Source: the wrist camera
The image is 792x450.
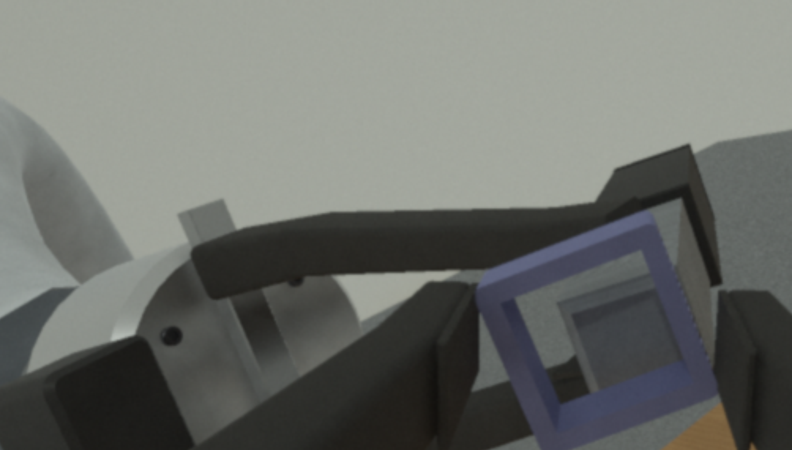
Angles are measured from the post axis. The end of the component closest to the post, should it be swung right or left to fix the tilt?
It should be swung right.
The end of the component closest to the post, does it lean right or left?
It leans left.
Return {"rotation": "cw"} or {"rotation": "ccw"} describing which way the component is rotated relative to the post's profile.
{"rotation": "ccw"}
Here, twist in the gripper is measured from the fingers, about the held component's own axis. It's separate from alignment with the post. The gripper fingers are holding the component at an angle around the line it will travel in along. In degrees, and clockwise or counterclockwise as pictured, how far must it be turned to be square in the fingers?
23.2 degrees, clockwise
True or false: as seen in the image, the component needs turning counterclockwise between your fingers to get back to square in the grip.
False
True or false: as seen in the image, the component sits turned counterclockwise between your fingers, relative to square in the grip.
True
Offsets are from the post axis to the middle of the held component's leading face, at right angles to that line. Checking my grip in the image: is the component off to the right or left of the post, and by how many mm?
Left, 6.4 mm
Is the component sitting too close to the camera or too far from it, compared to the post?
Too close
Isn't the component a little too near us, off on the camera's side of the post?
Yes
